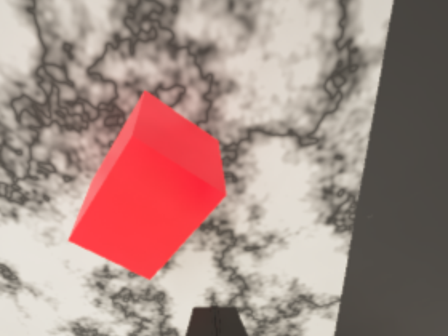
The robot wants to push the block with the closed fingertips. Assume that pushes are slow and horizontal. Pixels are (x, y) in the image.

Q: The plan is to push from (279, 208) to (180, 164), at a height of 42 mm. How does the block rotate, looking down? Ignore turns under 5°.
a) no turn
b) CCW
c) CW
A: b
